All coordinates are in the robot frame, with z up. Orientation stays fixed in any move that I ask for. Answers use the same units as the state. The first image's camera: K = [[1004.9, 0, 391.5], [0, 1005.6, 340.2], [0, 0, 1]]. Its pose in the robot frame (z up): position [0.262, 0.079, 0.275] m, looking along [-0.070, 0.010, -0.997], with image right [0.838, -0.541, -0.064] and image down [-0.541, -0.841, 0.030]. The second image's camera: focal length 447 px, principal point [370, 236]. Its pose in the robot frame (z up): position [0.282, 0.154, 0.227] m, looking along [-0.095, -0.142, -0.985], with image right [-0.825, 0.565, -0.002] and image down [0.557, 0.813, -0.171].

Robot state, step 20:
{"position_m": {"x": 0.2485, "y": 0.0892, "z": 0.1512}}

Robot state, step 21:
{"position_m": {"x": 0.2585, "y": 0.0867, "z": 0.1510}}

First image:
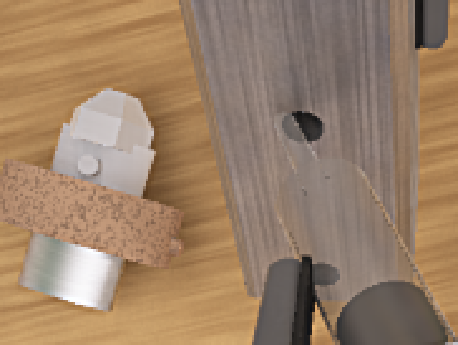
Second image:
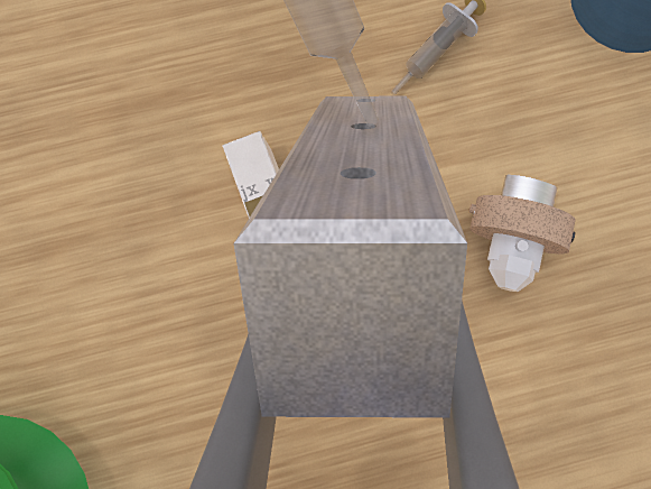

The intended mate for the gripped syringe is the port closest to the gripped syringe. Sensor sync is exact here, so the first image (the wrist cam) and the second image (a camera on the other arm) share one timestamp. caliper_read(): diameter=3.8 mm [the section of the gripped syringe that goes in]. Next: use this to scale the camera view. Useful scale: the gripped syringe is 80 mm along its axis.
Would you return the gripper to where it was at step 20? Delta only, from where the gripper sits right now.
{"x": -0.0100, "y": 0.0025, "z": 0.0002}
